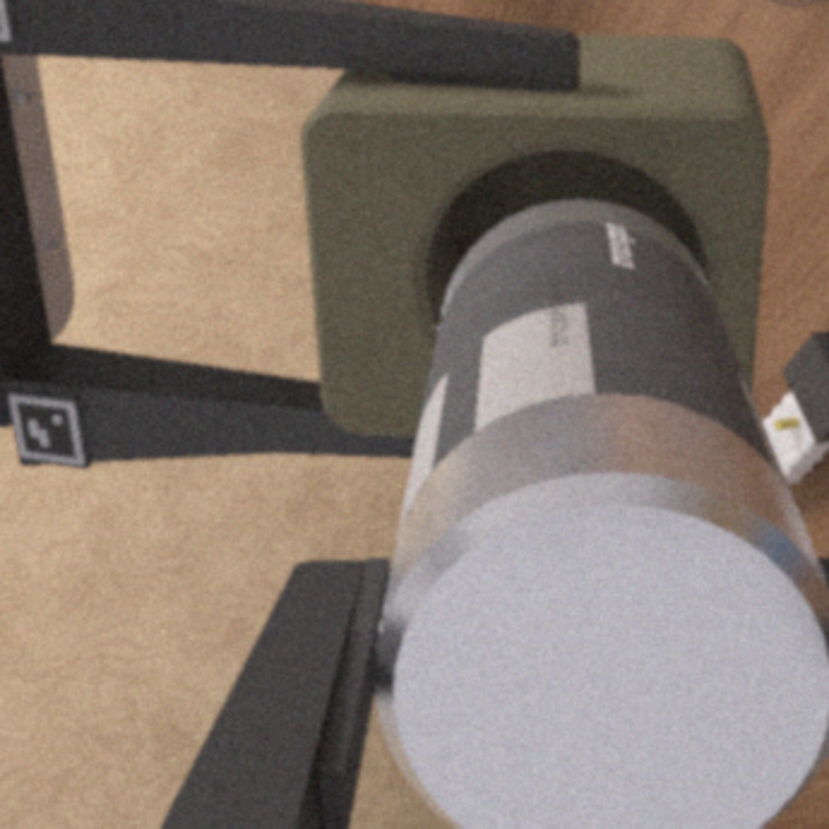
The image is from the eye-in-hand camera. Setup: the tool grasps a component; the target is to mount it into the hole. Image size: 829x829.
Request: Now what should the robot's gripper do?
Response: Swing the component's rear end 4° left and 7° away from the camera, pivoting on its leading end. Shift the component 3 mm left and 2 mm away from the camera. Then slide it straight in.
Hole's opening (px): [565, 289]
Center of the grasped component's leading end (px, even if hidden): [577, 327]
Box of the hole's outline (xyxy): [424, 155, 708, 411]
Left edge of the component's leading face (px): [455, 314]
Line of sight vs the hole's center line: 26°
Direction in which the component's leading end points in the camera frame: [0.02, -0.30, 0.95]
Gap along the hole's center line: 18 mm
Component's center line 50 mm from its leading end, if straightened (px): [556, 513]
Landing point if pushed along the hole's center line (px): [582, 279]
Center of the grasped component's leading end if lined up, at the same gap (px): [558, 337]
